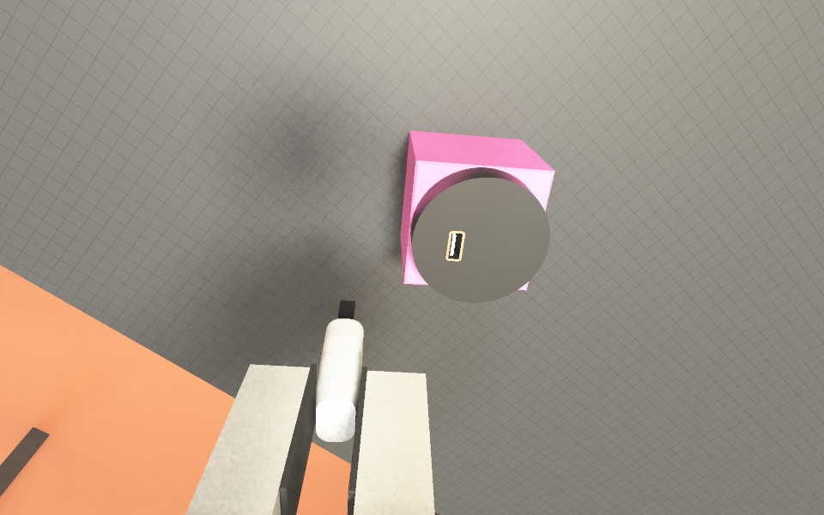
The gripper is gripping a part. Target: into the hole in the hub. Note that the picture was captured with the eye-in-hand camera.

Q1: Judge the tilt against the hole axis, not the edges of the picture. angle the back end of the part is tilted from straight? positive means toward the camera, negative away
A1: +4°
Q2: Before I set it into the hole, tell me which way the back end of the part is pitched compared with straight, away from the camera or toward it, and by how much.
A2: Toward the camera by 4°
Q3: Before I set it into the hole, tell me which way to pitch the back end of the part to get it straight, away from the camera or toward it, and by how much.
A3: Away from the camera by 4°
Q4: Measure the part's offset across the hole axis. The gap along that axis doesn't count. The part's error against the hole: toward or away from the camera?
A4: Toward
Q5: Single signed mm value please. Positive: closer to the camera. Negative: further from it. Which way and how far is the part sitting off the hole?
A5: 10.6
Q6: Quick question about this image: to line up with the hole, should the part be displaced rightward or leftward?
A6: It should be displaced rightward.
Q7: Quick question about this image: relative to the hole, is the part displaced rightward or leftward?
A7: It's displaced leftward.
